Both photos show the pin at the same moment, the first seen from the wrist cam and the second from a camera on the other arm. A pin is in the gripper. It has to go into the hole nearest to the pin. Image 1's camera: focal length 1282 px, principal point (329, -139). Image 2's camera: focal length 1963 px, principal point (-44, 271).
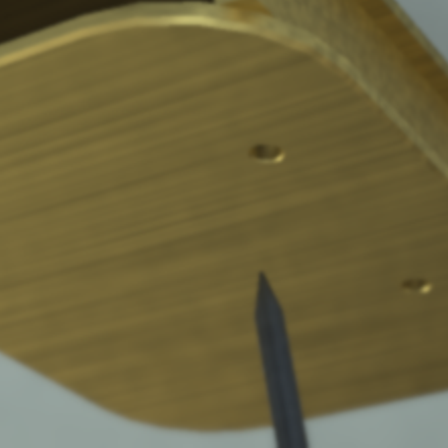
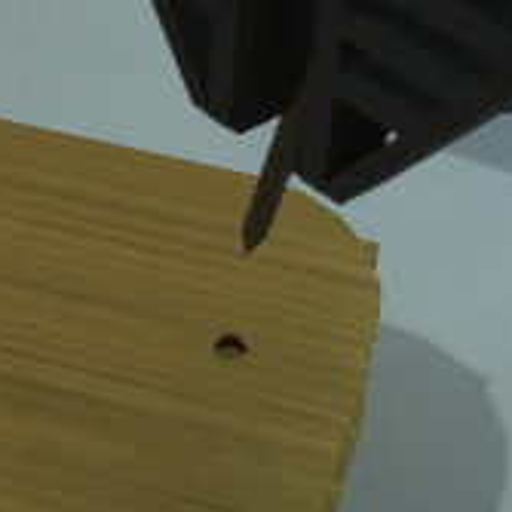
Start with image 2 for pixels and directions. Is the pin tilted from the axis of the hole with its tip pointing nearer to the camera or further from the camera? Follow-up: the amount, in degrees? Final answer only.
Further, 8 deg
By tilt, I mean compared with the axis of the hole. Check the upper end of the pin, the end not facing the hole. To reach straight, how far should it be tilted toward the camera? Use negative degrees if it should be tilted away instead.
-8°
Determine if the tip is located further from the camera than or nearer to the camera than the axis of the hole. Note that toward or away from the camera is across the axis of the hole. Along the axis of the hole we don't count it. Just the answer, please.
Further
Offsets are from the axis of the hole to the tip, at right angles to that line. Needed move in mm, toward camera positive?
0.7 mm
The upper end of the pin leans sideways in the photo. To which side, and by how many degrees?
Right, 9°
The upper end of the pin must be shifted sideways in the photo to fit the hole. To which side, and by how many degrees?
Left, 9°
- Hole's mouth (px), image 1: (266, 153)
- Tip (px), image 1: (261, 272)
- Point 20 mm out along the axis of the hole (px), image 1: (256, 419)
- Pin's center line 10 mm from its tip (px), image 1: (286, 412)
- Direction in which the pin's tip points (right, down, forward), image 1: [-0.20, -0.71, 0.67]
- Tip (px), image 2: (246, 253)
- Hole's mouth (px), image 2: (230, 346)
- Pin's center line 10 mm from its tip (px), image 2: (275, 173)
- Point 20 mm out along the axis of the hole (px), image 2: (246, 163)
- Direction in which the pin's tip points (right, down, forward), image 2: [-0.08, 0.56, 0.83]
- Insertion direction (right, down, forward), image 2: [0.05, 0.68, 0.73]
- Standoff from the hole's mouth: 10.1 mm
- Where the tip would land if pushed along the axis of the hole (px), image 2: (238, 340)
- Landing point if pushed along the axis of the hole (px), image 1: (266, 147)
